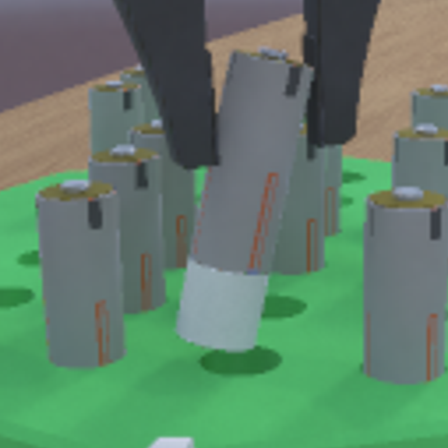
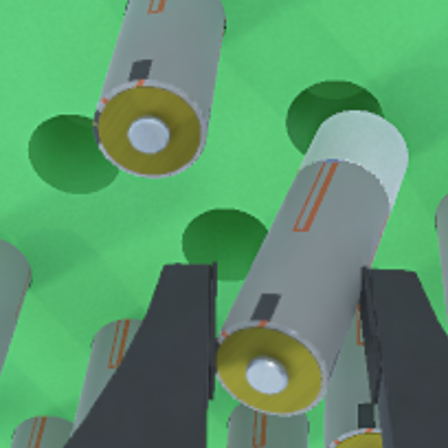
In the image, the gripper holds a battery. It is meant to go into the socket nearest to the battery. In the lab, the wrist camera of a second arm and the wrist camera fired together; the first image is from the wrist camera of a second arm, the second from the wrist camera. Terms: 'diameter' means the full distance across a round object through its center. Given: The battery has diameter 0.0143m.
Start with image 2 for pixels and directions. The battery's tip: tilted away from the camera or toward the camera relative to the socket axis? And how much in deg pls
away, 1°
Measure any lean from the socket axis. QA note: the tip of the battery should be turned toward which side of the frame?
Left
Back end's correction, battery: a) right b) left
a
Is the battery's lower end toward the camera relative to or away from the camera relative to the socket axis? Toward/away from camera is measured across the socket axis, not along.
away
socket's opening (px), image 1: [241, 360]
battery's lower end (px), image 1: [214, 339]
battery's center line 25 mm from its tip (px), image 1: [242, 200]
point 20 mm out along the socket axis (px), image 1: [238, 251]
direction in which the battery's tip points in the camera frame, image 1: [-0.23, 0.93, 0.28]
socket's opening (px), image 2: [334, 123]
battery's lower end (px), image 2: [360, 151]
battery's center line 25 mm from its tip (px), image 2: [320, 248]
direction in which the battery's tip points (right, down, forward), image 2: [0.31, -0.54, 0.79]
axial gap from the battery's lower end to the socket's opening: 4 mm
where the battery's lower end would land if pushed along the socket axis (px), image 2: [360, 137]
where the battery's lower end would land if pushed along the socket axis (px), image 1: [215, 359]
